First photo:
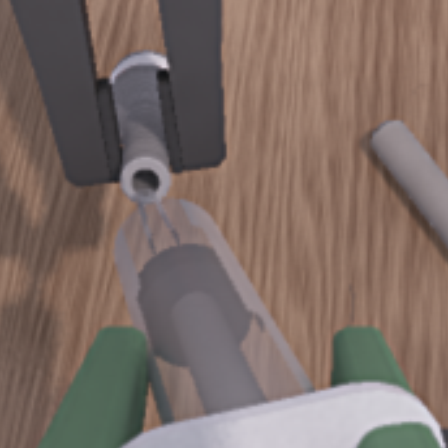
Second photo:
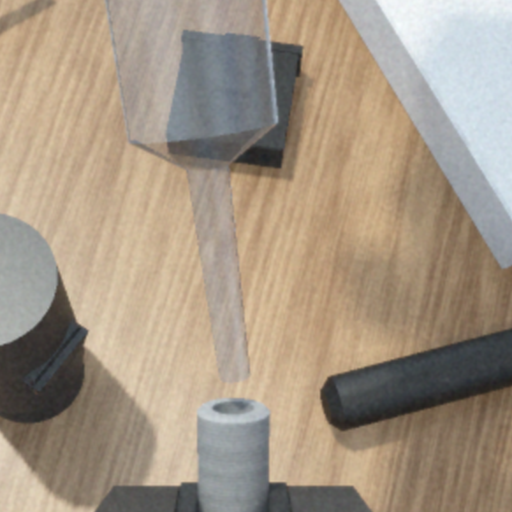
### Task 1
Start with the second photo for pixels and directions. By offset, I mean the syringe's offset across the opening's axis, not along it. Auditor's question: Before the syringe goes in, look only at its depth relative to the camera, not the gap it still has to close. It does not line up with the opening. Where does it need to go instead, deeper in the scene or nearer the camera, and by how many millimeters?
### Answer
Nearer the camera, 1.6 mm
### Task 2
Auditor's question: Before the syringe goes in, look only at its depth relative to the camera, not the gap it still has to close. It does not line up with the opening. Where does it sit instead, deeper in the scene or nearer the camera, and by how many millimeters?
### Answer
Deeper in the scene, 1.6 mm
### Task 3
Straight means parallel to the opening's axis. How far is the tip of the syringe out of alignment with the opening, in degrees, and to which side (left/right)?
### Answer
7.1 degrees, right
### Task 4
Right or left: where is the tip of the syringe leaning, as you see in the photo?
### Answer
right
